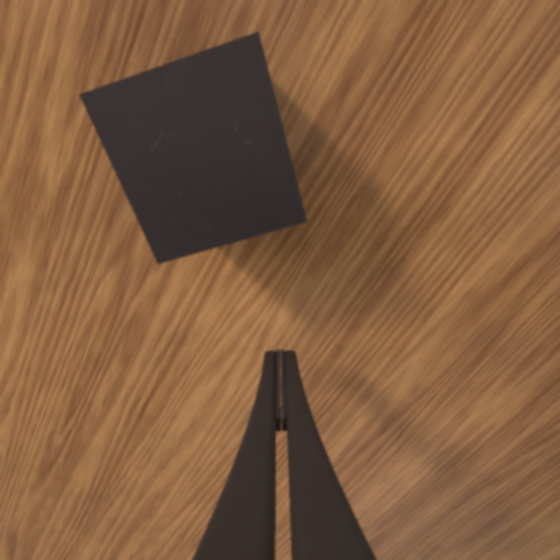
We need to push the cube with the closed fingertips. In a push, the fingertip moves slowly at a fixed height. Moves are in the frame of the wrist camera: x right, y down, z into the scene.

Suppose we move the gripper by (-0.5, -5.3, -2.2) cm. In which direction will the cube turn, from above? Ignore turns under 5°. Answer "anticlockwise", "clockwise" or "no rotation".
anticlockwise

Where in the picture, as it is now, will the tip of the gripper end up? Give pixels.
(261, 176)

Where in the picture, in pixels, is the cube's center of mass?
(216, 159)
